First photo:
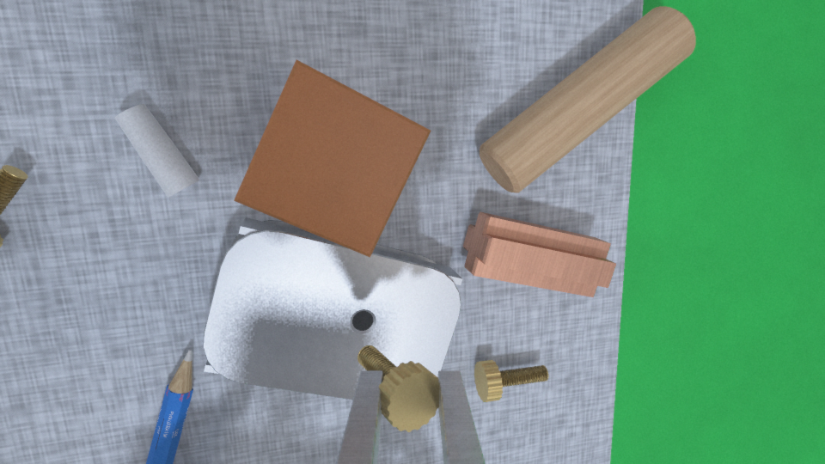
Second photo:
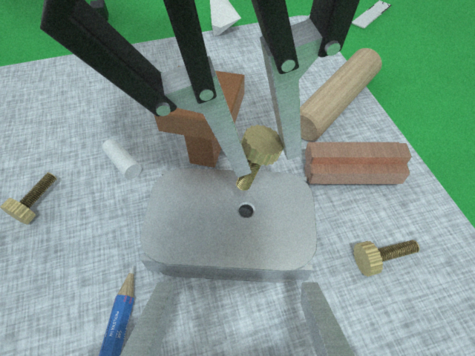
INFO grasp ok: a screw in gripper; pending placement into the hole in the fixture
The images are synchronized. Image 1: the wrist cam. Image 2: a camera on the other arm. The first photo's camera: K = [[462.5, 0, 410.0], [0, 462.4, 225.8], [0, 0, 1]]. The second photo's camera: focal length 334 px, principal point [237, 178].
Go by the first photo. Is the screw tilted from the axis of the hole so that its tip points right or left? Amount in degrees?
Left, 17°
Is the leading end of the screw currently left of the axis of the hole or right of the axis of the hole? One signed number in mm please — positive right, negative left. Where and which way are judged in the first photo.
-2.1
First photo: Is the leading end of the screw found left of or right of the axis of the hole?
Left
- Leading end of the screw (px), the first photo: [367, 355]
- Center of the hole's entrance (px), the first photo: [363, 321]
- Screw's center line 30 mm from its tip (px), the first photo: [408, 394]
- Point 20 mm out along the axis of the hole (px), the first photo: [369, 343]
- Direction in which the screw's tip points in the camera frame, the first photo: [-0.50, -0.17, 0.85]
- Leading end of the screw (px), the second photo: [242, 185]
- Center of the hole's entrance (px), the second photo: [246, 210]
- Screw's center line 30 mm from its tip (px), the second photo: [261, 146]
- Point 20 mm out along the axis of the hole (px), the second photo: [246, 192]
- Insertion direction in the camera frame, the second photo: [0.01, 0.57, 0.82]
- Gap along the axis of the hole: 28.3 mm
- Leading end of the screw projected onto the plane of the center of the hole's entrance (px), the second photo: [242, 211]
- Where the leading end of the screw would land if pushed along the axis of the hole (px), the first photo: [358, 322]
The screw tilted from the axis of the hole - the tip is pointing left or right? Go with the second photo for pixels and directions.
Left
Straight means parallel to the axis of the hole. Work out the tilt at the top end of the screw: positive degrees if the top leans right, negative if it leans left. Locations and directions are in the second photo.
+17°
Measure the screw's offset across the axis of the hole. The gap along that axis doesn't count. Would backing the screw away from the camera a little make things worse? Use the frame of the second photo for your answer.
No
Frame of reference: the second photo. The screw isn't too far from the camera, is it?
No, it isn't.
